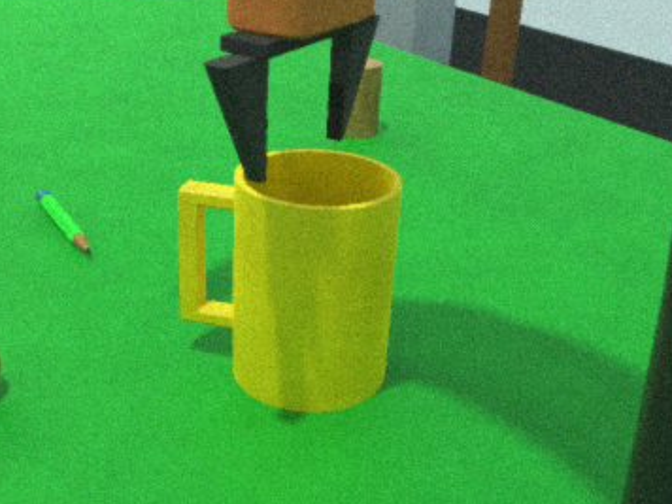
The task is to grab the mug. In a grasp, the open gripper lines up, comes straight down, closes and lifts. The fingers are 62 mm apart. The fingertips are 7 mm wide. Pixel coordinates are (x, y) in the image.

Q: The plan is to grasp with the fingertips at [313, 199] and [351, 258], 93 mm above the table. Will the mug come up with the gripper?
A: Yes
